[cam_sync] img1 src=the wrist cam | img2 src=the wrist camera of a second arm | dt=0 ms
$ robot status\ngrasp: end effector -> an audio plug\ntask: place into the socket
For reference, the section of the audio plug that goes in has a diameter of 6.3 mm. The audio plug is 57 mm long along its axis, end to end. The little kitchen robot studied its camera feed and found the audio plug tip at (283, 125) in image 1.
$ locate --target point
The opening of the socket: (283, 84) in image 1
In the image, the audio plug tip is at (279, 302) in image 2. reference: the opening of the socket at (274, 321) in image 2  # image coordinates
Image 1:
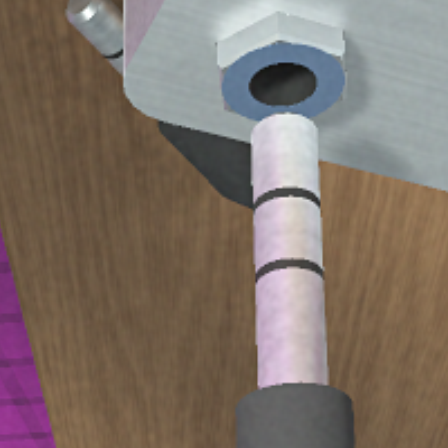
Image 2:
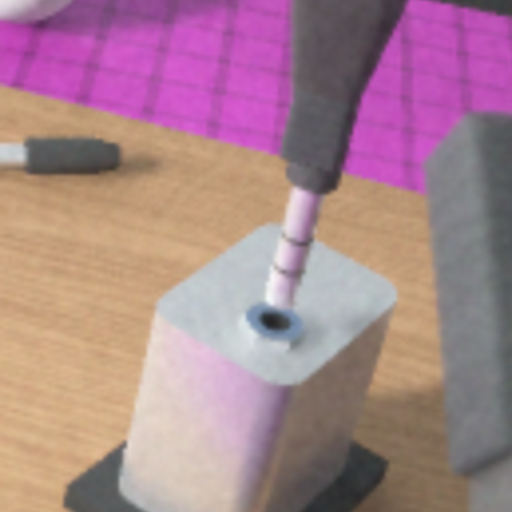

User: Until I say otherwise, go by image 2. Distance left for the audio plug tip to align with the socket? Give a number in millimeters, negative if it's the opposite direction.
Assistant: 0.0
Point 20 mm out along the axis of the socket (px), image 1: (289, 264)
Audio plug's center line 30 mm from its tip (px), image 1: (293, 408)
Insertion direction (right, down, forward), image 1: [0.00, -0.95, 0.31]
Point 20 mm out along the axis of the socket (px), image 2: (295, 241)
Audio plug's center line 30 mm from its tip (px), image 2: (312, 178)
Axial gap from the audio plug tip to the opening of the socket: 4.7 mm
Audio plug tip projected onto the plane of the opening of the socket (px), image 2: (274, 321)
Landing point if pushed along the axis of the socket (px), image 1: (282, 84)
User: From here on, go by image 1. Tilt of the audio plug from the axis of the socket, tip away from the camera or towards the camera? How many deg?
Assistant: 0°
